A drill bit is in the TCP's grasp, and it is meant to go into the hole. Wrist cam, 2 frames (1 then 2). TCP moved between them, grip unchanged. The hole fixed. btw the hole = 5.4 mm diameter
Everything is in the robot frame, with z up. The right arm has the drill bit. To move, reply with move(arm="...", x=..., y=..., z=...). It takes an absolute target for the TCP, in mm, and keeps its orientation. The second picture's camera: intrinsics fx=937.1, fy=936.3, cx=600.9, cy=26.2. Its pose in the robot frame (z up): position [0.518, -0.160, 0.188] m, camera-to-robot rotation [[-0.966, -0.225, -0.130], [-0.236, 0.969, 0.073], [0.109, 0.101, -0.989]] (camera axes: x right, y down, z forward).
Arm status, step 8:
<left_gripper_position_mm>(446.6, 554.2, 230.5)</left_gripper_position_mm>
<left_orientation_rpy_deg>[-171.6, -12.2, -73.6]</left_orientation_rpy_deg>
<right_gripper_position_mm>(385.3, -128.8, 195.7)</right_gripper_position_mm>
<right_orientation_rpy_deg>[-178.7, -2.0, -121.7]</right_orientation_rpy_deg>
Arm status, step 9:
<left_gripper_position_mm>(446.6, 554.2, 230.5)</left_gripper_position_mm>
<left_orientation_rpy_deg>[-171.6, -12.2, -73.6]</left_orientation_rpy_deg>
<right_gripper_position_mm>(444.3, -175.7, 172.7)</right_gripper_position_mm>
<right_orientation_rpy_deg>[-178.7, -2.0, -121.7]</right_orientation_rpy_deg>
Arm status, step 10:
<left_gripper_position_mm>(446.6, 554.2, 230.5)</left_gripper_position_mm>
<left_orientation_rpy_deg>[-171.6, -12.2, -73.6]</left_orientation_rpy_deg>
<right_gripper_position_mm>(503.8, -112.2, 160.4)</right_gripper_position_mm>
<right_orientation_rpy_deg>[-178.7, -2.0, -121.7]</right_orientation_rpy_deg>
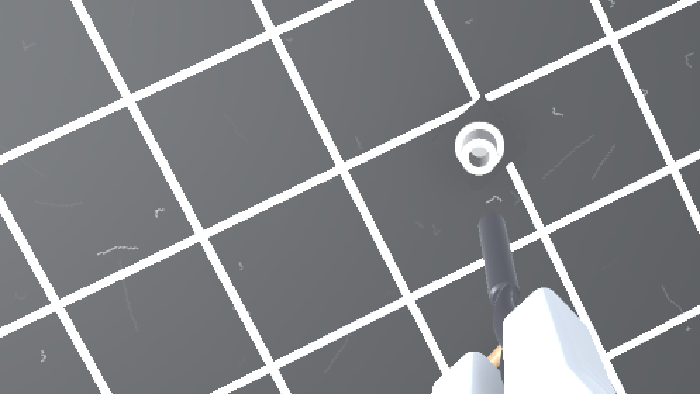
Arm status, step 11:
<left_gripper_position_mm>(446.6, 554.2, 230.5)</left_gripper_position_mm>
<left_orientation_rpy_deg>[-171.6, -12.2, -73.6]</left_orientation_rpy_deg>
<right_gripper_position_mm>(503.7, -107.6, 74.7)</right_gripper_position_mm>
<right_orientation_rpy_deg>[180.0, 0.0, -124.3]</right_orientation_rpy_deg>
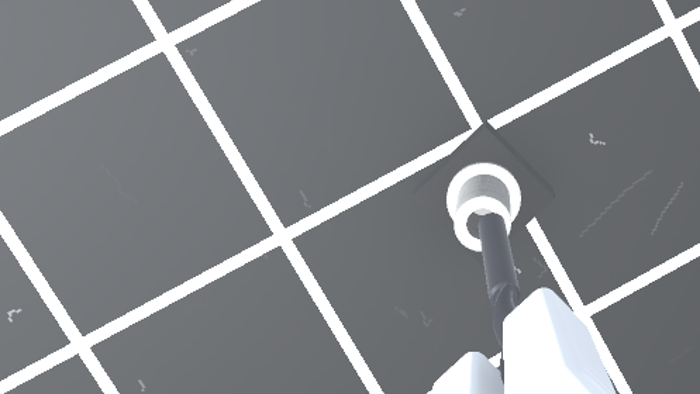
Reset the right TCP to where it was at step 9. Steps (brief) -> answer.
Now at (503.7, -107.6, 74.7)
Move by (-59.4, -68.1, 98.0)
x: 503.7 - 59.4 = 444.3
y: -107.6 - 68.1 = -175.7
z: 74.7 + 98.0 = 172.7
Final answer: move(arm="right", x=444.3, y=-175.7, z=172.7)
